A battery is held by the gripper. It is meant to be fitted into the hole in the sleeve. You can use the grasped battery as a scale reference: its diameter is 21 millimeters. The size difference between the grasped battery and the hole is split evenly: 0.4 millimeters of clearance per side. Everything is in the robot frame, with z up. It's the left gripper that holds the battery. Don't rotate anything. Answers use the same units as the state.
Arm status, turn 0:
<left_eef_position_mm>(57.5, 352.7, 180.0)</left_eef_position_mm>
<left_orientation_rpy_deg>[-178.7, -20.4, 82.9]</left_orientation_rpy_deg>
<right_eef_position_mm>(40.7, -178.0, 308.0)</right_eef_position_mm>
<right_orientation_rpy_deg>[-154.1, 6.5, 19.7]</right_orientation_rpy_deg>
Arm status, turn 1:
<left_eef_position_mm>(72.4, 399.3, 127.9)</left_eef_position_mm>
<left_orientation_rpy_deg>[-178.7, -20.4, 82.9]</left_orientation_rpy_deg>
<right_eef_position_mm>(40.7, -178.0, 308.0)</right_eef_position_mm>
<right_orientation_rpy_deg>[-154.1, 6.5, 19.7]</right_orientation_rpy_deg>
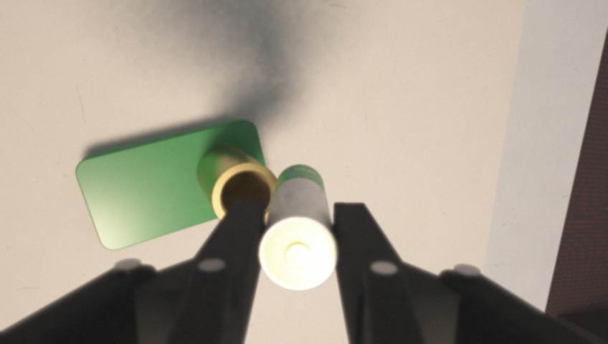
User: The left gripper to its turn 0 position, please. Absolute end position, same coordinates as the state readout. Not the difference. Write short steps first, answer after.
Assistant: Now at (72.4, 399.3, 127.9)
Move by (-14.9, -46.6, 52.1)
x: 72.4 - 14.9 = 57.5
y: 399.3 - 46.6 = 352.7
z: 127.9 + 52.1 = 180.0
So: (57.5, 352.7, 180.0)
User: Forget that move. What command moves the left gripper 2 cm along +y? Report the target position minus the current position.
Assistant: (0.0, 20.0, 0.0)
